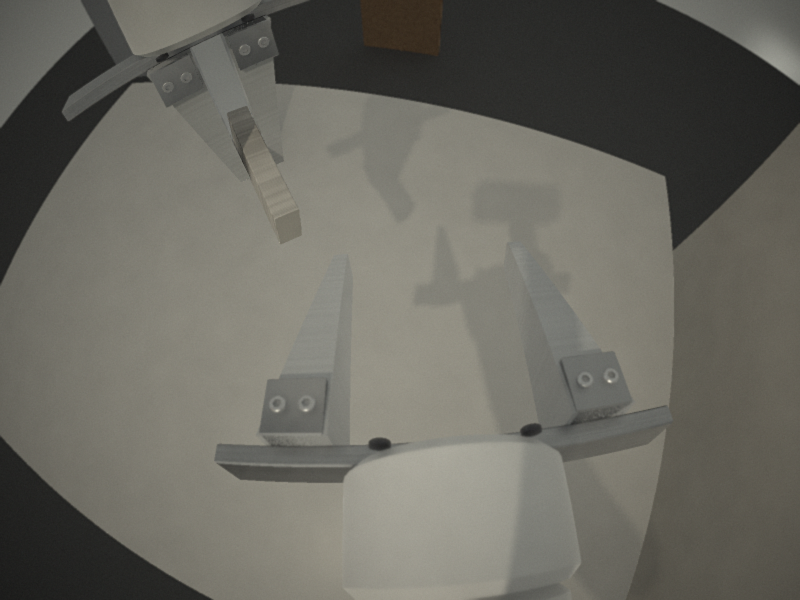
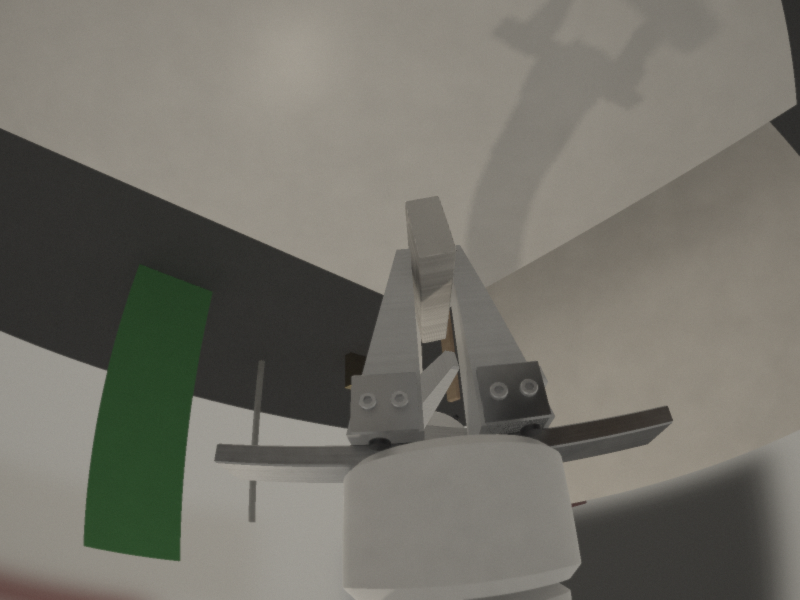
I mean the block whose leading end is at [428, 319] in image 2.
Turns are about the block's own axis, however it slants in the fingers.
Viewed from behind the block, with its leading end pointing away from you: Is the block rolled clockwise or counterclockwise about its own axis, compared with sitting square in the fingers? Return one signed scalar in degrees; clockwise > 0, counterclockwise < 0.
-8
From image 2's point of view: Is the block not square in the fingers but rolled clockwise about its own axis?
No
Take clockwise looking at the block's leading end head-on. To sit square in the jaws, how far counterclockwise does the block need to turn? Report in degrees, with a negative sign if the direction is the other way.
8
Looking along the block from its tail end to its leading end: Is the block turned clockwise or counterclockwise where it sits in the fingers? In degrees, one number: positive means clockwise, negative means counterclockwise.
-8
